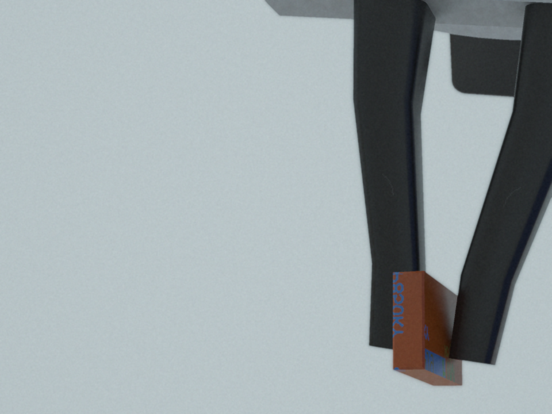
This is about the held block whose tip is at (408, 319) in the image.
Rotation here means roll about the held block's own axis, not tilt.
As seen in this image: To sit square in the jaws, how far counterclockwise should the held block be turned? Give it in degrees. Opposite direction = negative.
-9
